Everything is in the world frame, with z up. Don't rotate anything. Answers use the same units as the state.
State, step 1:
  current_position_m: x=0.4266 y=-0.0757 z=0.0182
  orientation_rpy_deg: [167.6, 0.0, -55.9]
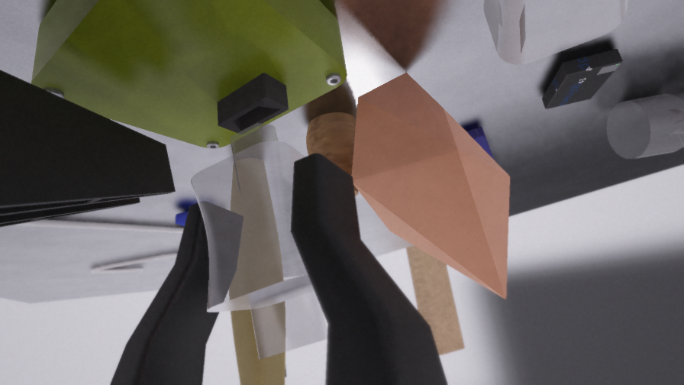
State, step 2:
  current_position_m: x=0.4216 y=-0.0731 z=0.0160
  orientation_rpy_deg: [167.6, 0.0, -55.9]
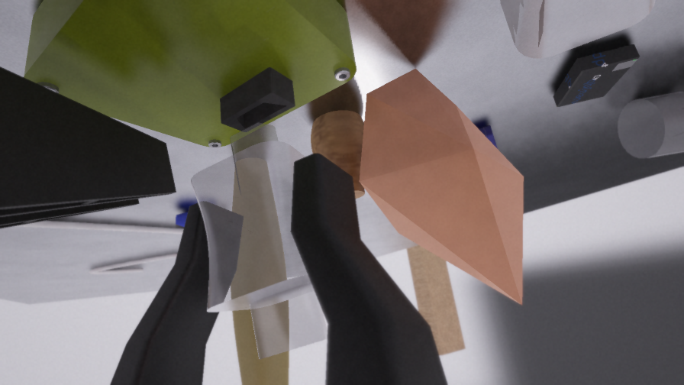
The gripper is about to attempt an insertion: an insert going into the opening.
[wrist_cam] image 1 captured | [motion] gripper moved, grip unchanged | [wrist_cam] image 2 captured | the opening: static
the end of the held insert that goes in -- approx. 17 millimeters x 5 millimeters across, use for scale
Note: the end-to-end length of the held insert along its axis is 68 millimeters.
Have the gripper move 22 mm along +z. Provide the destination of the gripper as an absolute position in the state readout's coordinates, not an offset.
x=0.4216 y=-0.0731 z=0.0380
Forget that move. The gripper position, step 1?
x=0.4266 y=-0.0757 z=0.0182
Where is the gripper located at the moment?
x=0.4216 y=-0.0731 z=0.0160
